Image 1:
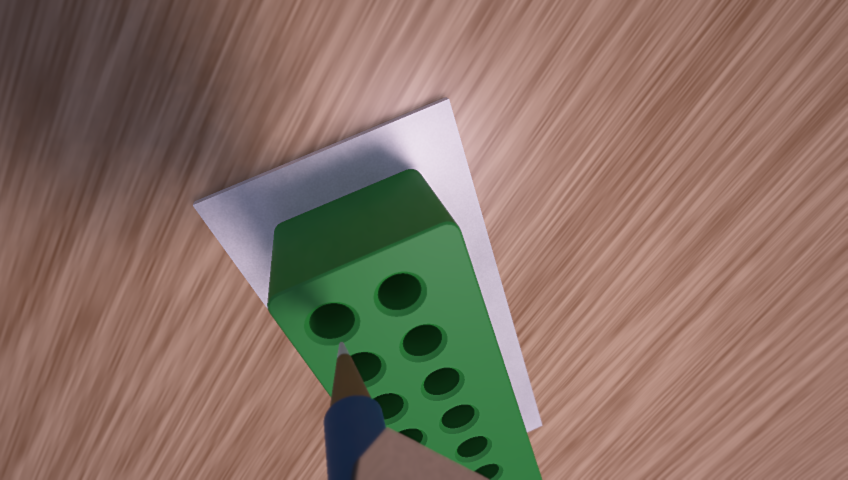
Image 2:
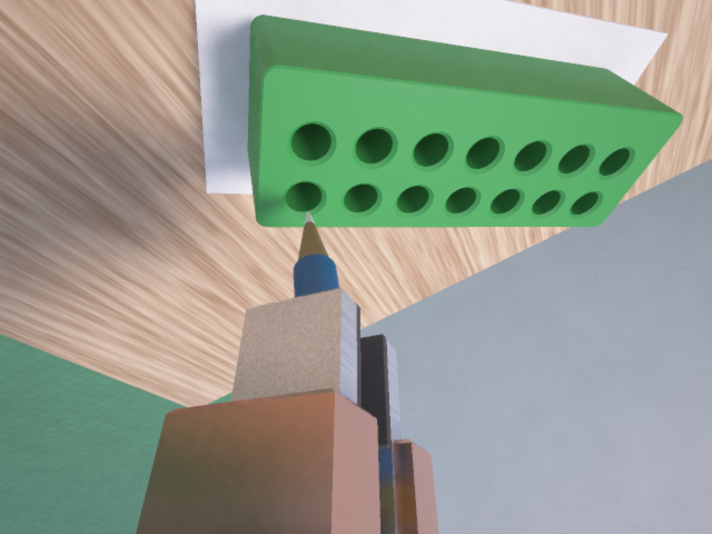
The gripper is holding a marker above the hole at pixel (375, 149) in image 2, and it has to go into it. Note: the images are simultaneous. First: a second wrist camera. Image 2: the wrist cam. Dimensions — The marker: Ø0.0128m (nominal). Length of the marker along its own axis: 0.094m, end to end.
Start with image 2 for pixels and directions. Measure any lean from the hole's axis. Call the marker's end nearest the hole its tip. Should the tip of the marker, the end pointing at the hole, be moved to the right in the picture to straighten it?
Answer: No

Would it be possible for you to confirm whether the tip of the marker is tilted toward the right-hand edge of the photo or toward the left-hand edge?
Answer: It is tilted toward the right-hand edge.

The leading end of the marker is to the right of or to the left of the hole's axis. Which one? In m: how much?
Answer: left, 0.030 m

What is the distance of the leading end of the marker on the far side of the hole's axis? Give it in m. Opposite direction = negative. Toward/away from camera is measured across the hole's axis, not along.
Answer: +0.007

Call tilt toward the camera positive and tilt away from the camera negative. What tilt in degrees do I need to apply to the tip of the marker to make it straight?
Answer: +5°

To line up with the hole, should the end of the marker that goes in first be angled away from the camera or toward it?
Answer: toward

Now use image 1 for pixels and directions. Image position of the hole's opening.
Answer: (423, 343)

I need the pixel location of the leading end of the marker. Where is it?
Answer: (341, 343)

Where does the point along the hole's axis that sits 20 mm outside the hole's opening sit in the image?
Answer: (440, 388)

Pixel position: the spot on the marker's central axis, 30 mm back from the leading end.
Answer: (354, 423)

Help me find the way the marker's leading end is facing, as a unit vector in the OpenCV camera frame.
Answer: [-0.26, -0.40, 0.88]

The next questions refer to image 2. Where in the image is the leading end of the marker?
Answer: (308, 213)

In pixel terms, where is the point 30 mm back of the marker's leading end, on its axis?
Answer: (315, 273)

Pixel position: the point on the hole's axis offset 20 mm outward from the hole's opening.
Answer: (392, 182)

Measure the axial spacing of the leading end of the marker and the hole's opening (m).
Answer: 0.011 m

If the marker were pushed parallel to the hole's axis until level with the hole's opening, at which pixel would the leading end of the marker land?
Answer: (303, 195)

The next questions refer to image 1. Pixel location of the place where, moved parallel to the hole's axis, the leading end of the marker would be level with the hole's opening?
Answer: (338, 320)

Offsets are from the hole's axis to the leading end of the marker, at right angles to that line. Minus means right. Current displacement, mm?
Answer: 24 mm

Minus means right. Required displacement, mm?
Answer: -24 mm
